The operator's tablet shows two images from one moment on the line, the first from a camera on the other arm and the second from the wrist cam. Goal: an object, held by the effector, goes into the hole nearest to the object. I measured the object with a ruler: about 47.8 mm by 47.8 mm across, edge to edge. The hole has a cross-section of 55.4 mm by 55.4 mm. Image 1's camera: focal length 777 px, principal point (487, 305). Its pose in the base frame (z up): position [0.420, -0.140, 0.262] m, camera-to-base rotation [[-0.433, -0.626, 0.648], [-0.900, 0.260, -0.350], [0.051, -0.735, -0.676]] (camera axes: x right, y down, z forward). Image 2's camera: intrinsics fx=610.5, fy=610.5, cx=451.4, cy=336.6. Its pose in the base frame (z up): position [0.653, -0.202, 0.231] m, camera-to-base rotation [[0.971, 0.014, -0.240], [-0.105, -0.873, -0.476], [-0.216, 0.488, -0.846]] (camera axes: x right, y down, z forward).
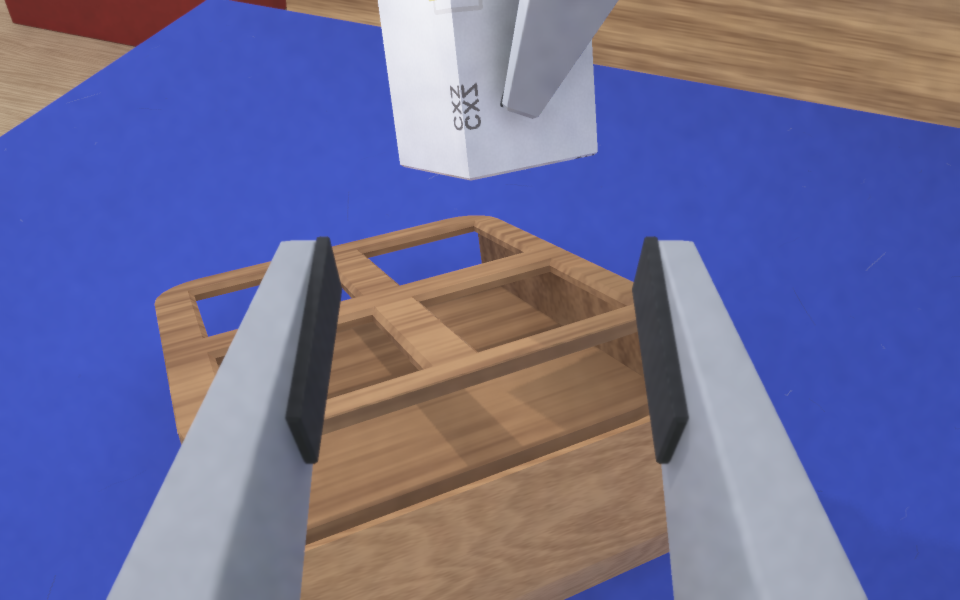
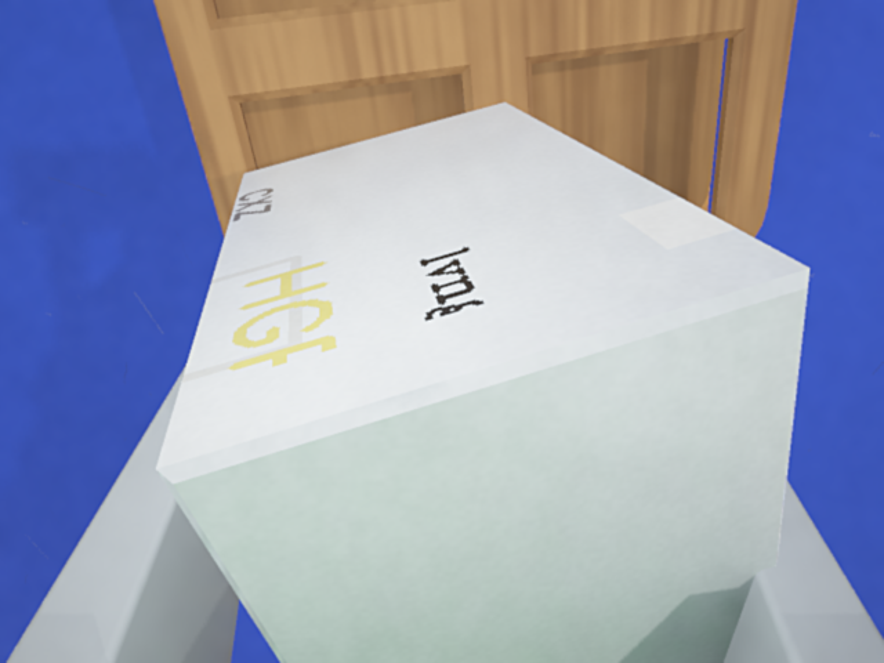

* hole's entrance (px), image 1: (518, 299)
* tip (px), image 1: (495, 161)
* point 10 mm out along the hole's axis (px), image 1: (515, 272)
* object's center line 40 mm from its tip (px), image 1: (483, 34)
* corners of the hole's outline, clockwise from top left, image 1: (418, 296), (549, 260), (630, 302), (480, 348)
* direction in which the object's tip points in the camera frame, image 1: [0.10, 0.94, 0.33]
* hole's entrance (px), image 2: (371, 199)
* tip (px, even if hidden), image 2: (409, 256)
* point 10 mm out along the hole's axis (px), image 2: (373, 209)
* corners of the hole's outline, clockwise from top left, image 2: (238, 104), (463, 74), (481, 277), (291, 309)
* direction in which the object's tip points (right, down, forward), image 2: [-0.21, -0.48, 0.85]
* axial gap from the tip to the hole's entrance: 48 mm
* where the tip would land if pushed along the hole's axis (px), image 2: (389, 195)
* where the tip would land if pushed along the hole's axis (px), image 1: (511, 295)
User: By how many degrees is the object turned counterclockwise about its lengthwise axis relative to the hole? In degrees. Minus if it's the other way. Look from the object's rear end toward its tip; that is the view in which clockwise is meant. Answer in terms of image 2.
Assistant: +7
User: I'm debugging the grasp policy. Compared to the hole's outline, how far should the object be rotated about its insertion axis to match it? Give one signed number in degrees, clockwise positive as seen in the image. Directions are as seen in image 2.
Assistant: 7°
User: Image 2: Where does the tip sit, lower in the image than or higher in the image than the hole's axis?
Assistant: higher
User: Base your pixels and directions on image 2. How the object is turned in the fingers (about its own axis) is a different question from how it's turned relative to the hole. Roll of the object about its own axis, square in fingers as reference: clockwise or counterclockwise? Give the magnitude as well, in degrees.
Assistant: counterclockwise, 12°
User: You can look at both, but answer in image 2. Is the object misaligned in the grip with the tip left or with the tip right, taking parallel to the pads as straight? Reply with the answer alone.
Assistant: left
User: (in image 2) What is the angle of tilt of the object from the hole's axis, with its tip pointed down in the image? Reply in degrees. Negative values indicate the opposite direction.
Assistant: -2
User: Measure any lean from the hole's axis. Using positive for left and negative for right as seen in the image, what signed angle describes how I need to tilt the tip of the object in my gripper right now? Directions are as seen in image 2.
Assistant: -3°
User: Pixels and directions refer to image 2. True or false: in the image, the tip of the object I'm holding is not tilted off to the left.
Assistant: False
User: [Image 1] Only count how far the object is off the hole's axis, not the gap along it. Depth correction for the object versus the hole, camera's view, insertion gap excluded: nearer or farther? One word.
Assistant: nearer
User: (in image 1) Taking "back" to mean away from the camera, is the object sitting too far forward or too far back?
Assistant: too far back
